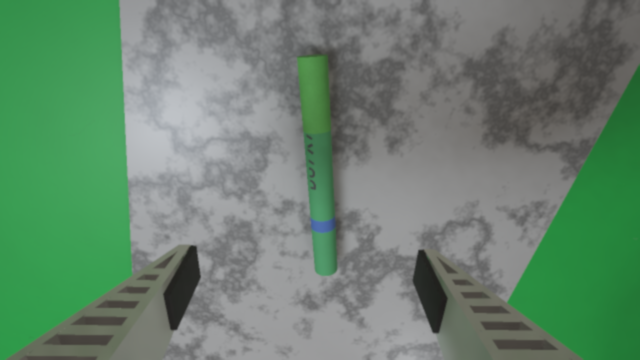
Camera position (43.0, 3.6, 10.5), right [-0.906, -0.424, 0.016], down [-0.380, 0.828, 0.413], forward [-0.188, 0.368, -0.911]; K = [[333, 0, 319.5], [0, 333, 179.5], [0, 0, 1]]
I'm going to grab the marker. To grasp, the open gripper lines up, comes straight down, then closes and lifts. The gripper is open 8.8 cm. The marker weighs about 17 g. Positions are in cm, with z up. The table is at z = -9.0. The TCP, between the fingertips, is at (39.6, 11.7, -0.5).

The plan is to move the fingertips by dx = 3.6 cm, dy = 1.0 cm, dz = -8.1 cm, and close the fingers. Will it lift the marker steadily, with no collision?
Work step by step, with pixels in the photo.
Open fingertips: (178, 170) and (321, 174)
Their height above the table: 0.4 cm
Way in: a finger hits the marker at (321, 193).
Answer: No
